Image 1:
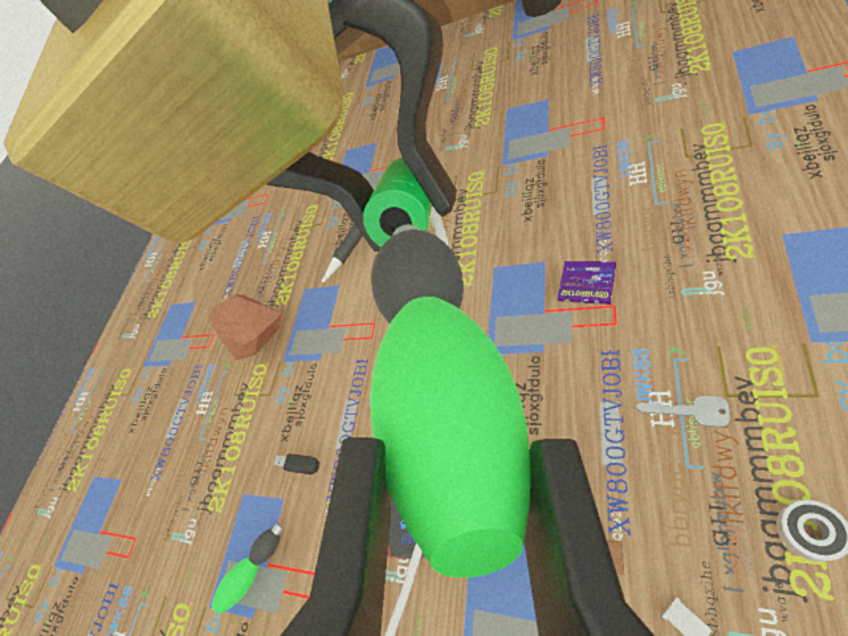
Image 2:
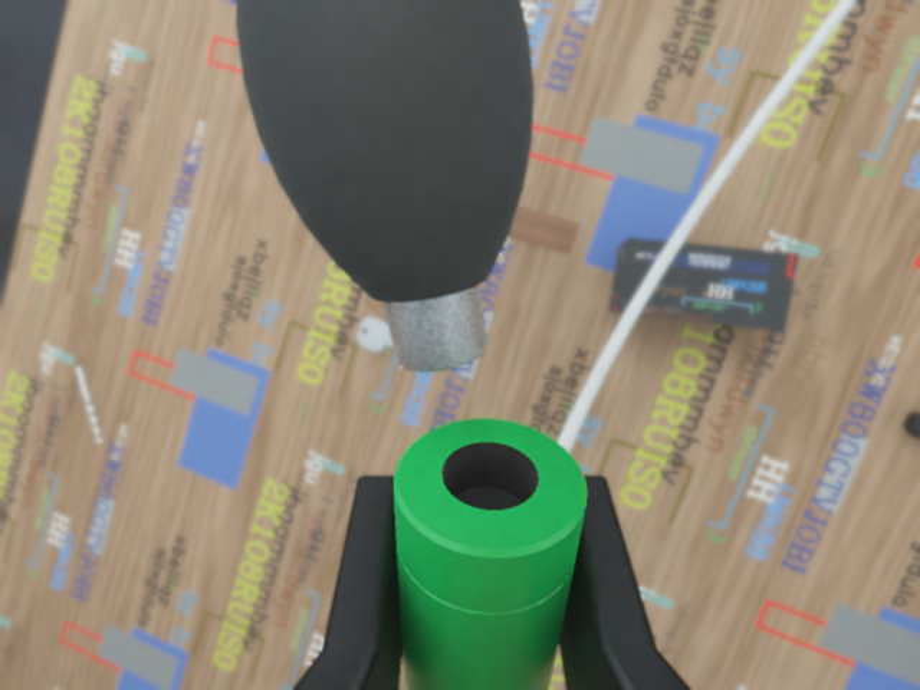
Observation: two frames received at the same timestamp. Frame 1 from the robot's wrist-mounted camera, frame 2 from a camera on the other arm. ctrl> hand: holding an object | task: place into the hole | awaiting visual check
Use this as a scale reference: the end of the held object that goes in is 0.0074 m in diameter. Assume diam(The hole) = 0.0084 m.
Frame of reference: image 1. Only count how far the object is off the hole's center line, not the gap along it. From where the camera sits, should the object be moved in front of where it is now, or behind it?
behind
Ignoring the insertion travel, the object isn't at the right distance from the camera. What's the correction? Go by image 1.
Move it farther from the camera.
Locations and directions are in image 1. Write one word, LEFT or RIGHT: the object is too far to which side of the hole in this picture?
RIGHT
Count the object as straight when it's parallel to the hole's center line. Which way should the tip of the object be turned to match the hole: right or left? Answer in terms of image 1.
Right
